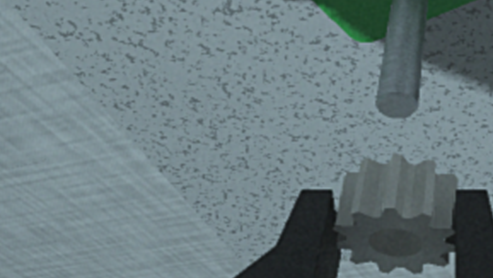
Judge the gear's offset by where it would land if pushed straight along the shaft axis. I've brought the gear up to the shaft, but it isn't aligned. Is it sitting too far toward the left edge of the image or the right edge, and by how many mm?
The right edge, 4 mm
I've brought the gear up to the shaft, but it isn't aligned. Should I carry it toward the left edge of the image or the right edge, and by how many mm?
The left edge, 4 mm
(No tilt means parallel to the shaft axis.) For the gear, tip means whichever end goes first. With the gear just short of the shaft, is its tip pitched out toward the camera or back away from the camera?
Back away from the camera
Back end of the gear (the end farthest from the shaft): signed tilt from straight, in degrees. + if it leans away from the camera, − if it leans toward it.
-2°
